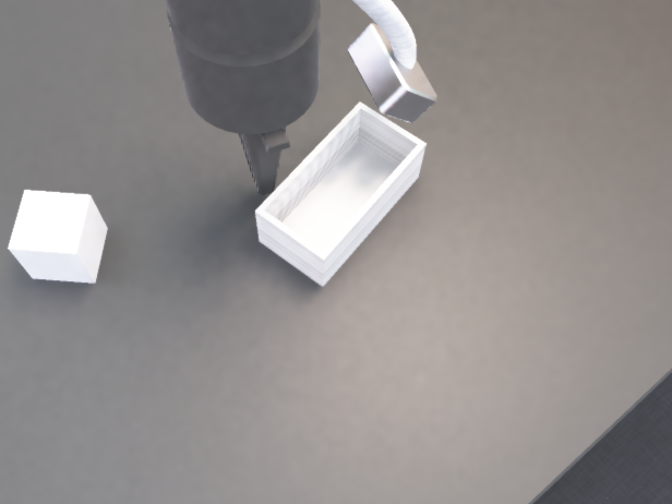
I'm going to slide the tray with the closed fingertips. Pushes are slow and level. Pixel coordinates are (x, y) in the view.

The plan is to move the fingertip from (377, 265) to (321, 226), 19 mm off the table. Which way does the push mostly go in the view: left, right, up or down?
left

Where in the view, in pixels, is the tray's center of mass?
(341, 196)

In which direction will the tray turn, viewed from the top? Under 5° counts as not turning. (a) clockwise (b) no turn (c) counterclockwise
a
